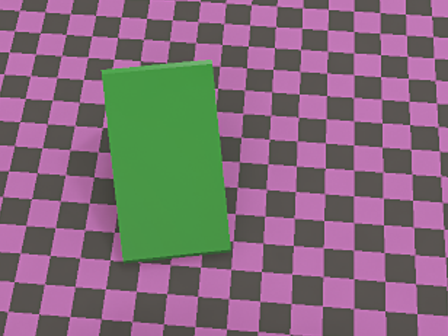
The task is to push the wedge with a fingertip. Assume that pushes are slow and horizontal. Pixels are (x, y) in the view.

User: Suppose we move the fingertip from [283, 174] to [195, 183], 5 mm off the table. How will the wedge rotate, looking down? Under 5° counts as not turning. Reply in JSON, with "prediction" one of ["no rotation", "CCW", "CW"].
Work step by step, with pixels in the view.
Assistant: In the view, it goes mostly left.
The center of mass is at [166, 149]. Projected to the push's height, it's at [167, 157].
The push's line passes below the center of mass.
Pushing left, below the center of mass, turns it clockwise.
Answer: {"prediction": "CW"}
